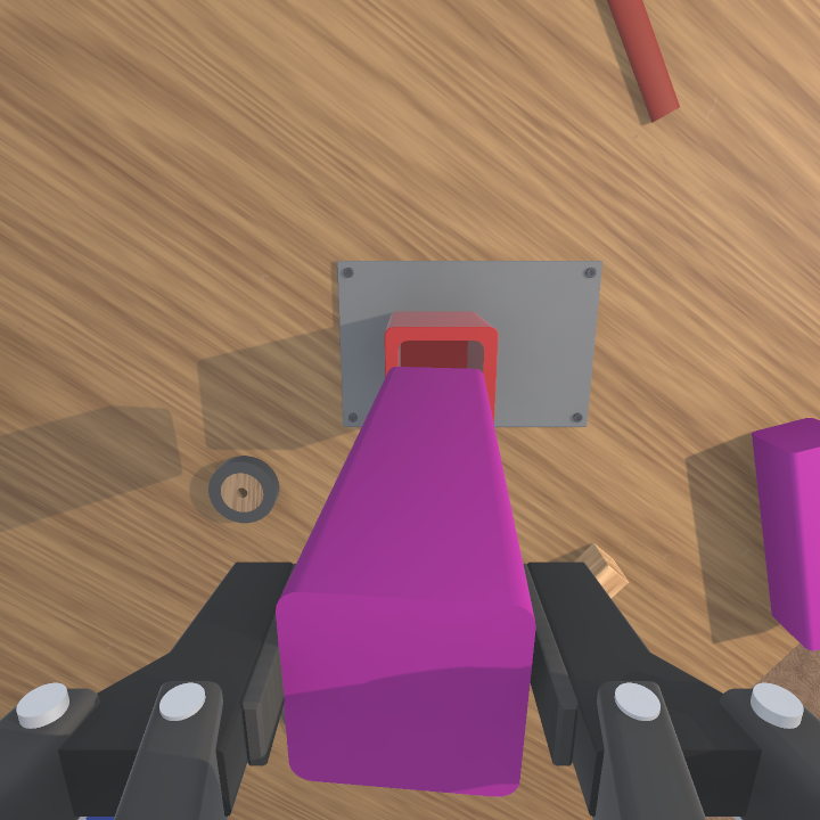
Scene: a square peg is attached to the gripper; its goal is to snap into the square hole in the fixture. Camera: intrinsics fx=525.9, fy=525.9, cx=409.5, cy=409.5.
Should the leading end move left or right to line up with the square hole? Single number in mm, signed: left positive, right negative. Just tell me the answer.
-4
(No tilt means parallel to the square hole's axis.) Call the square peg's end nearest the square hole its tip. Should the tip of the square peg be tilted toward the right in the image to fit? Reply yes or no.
no
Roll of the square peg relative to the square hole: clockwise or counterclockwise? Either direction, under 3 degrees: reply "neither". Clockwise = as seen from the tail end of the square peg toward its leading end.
neither
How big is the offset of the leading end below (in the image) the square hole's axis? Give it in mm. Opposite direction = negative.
4
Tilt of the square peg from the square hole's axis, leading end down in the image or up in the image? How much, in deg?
up, 3 degrees
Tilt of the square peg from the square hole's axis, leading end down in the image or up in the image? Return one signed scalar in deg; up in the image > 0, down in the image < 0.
3
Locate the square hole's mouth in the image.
(440, 382)
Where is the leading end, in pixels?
(434, 413)
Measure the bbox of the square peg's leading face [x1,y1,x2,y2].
[387, 366, 484, 459]
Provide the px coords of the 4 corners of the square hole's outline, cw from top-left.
(398, 340), (484, 340), (481, 423), (398, 423)
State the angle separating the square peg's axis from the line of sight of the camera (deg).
19 degrees
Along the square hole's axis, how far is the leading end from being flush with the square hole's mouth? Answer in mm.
Unclear when looking along the axis: about 15 to 37 mm. A side view would help.
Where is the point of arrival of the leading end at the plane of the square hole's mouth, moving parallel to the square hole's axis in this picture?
(431, 393)
